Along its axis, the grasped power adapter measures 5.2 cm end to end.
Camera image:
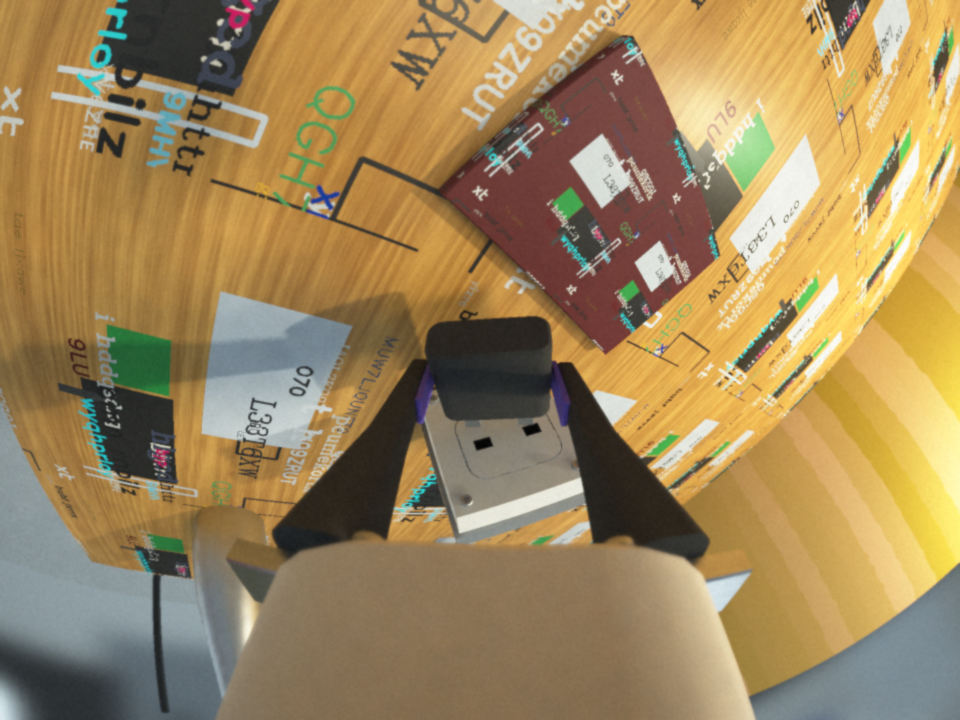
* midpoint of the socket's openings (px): (507, 436)
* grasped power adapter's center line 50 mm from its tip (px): (488, 338)
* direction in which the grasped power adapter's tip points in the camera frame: [0.11, 0.67, 0.74]
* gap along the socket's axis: 2.9 mm
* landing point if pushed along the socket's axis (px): (499, 426)
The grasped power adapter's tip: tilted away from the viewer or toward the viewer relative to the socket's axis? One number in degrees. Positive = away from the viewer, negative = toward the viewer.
3
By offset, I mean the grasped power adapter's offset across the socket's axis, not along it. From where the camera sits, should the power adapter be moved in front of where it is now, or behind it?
in front
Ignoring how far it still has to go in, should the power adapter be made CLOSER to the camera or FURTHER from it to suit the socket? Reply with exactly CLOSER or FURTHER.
CLOSER
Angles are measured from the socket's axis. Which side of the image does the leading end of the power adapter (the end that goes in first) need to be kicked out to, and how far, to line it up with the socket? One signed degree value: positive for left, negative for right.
6°
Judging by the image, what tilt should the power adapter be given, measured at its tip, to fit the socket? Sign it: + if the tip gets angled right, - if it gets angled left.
-6°
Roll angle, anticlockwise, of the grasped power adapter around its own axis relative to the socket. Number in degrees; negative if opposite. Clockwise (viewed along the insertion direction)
-20
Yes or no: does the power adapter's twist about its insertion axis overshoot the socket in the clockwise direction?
Yes
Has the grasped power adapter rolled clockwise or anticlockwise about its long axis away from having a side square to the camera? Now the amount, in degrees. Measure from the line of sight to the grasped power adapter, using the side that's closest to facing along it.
clockwise, 6°
